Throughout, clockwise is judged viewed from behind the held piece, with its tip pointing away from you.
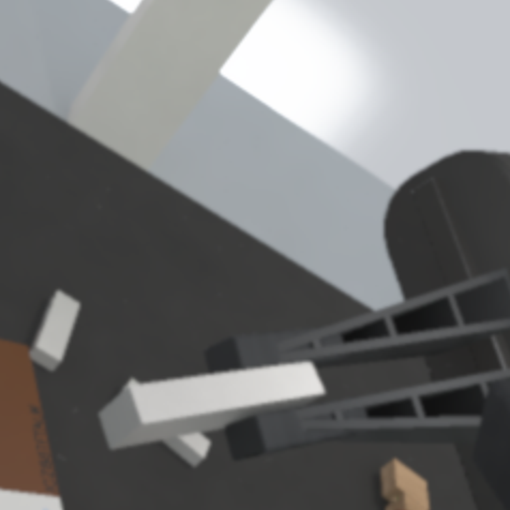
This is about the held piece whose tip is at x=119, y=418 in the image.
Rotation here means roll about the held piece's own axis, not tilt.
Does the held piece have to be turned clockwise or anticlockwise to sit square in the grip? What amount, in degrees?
Anticlockwise, 10°

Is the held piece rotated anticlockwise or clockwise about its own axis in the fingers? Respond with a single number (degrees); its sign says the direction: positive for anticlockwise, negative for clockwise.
-10
